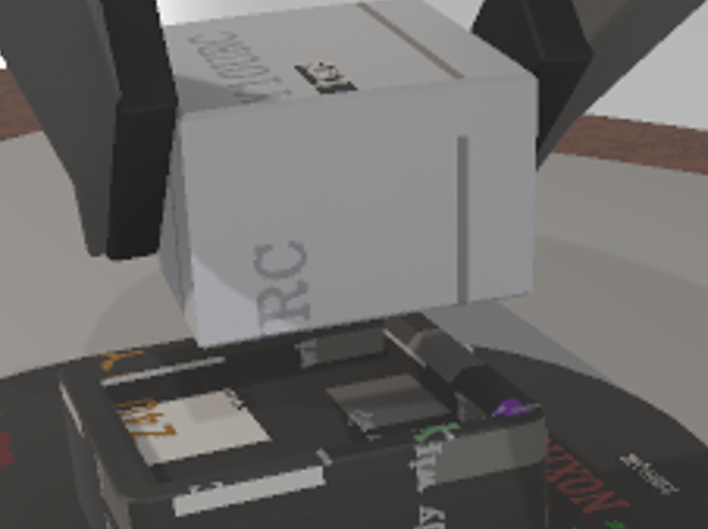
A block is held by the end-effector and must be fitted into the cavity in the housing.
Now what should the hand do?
Tilt the block's rear end 7° away from the camera, pivoting on its leading end. Shift the block 7 mm left and 4 mm toward the camera. Then push it straight in.
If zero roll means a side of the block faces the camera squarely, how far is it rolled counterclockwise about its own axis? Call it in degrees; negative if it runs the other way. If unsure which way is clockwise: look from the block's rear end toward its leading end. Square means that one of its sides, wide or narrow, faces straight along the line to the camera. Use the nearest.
15
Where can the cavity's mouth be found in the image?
(283, 385)
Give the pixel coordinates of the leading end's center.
(322, 259)
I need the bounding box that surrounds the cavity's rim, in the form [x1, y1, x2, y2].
[98, 314, 495, 476]
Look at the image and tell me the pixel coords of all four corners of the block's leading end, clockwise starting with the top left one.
(144, 230), (419, 188), (524, 295), (204, 348)
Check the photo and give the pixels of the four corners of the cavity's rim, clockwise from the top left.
(98, 368), (381, 314), (495, 408), (160, 476)
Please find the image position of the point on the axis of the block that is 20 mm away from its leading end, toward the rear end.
(317, 120)
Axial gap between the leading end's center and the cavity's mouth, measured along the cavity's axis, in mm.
17 mm
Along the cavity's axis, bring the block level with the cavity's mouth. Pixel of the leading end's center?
(332, 371)
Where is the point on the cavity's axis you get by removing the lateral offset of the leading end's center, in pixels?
(272, 271)
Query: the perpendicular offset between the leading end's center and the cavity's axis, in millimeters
8
